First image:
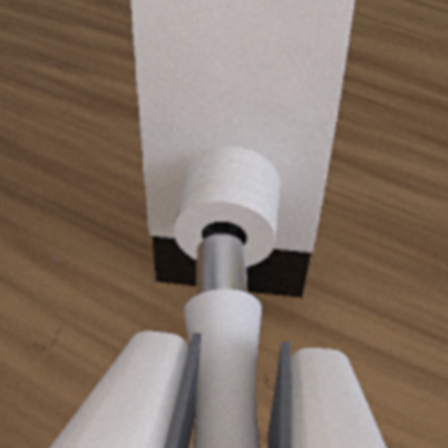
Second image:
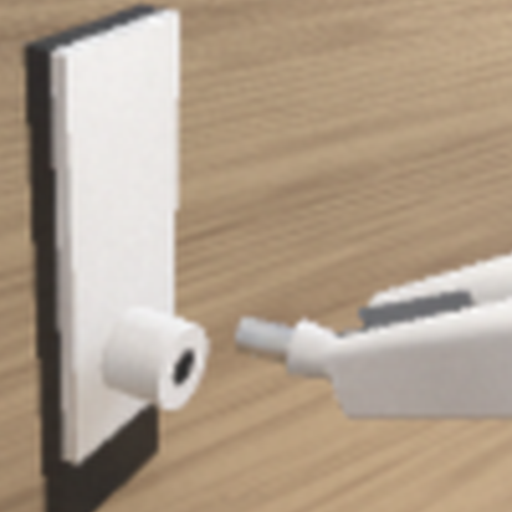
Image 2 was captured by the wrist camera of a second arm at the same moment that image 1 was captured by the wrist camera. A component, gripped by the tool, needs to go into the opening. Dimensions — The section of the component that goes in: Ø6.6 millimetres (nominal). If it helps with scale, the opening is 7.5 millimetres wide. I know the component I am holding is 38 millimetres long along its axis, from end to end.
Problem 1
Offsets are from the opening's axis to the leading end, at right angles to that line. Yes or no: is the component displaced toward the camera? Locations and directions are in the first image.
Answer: Yes
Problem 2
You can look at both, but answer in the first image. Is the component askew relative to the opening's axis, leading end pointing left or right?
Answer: Left
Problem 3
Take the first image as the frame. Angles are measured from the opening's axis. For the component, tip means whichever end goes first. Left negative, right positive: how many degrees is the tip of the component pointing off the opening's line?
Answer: -9°
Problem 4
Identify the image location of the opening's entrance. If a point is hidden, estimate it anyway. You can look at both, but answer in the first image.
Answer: [224, 236]
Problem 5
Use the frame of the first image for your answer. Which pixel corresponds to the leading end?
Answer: [220, 248]
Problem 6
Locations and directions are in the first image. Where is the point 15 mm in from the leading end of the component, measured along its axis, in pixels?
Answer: [223, 343]
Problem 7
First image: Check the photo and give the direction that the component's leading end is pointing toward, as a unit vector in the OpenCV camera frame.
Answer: [0.02, -0.70, 0.71]
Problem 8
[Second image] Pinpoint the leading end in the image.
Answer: [241, 334]
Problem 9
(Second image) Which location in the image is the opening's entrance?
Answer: [183, 368]
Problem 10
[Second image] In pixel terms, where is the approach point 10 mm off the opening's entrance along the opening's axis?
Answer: [230, 384]
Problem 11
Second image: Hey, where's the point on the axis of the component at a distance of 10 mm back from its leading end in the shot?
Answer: [295, 348]
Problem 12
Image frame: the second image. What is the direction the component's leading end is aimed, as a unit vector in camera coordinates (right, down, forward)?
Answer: [-0.95, -0.23, 0.20]
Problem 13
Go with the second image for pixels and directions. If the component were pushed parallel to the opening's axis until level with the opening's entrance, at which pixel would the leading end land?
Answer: [186, 315]
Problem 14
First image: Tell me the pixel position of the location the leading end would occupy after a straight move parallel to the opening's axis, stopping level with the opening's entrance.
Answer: [229, 189]
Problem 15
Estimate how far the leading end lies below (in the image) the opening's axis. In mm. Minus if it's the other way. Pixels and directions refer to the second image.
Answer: -9.0
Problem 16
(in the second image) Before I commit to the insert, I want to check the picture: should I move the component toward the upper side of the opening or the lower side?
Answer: Move it toward the lower side in the picture.
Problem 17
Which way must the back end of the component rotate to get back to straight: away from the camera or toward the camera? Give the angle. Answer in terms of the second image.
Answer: Toward the camera, 8°
